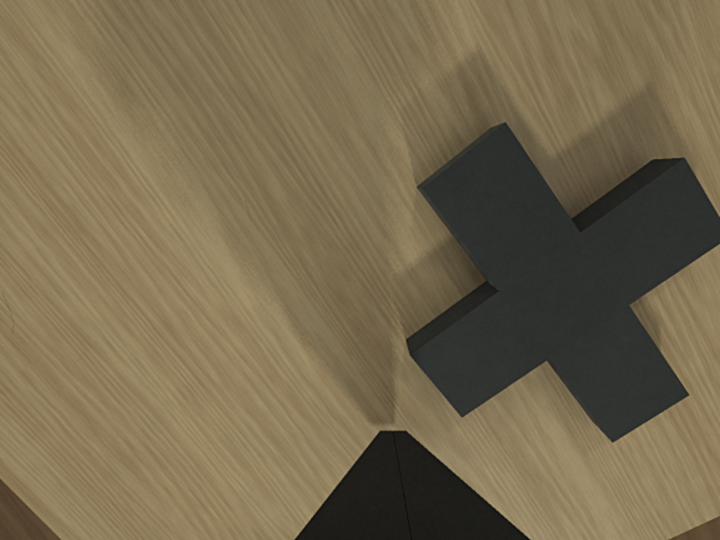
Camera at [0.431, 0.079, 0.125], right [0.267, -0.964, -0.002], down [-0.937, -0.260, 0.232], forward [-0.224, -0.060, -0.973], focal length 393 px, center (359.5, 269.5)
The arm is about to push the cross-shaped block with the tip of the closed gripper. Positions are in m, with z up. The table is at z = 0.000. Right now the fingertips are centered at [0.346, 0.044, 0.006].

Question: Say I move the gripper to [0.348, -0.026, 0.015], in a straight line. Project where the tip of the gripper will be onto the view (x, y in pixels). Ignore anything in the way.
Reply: [596, 507]

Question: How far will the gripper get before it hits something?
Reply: All the way

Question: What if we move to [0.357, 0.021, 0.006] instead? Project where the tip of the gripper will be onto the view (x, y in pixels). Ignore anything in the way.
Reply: [464, 433]

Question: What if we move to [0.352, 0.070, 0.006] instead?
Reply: [323, 413]
